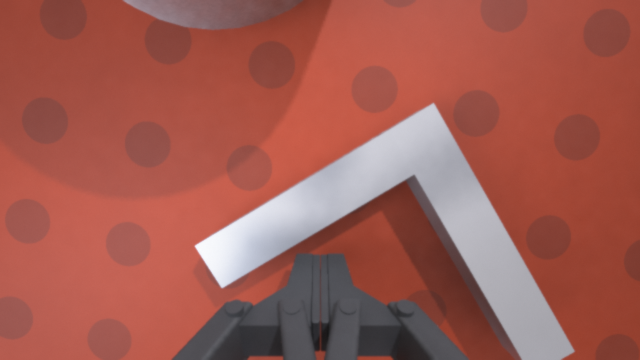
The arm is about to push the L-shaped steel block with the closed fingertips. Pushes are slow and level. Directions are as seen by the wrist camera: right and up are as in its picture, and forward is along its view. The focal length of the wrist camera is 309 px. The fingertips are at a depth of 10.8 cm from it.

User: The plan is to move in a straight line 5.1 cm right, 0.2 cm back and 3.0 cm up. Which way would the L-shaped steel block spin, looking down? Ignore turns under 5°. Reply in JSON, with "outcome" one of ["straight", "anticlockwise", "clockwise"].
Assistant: {"outcome": "straight"}

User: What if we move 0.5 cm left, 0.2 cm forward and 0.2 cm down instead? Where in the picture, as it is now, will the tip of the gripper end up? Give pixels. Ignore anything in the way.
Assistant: [305, 270]
